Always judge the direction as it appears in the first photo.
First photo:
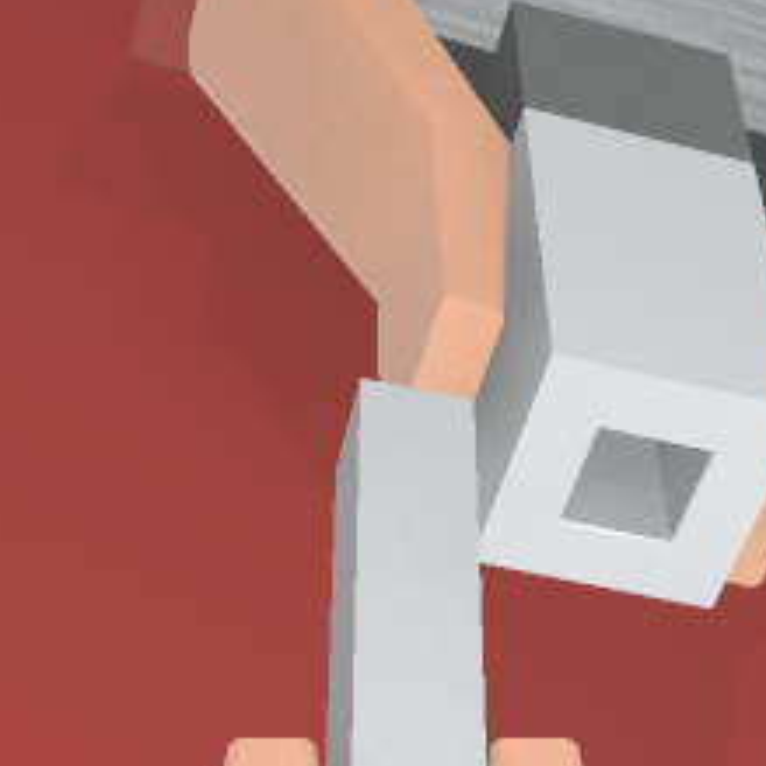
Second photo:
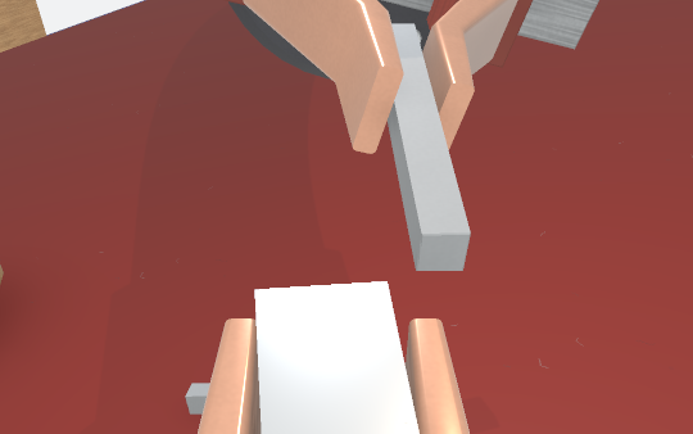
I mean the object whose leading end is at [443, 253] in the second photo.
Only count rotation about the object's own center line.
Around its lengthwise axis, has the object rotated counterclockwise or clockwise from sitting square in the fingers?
clockwise
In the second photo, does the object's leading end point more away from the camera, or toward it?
toward
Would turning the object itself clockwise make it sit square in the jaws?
no
